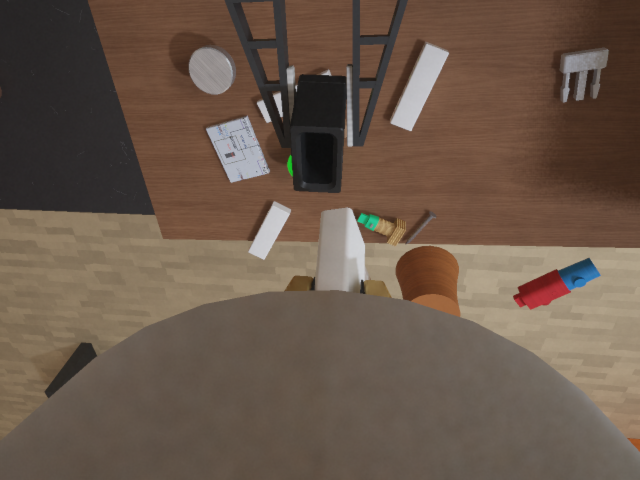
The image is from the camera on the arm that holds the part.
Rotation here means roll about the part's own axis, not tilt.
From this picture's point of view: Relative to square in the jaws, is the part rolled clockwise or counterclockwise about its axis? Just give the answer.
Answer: counterclockwise
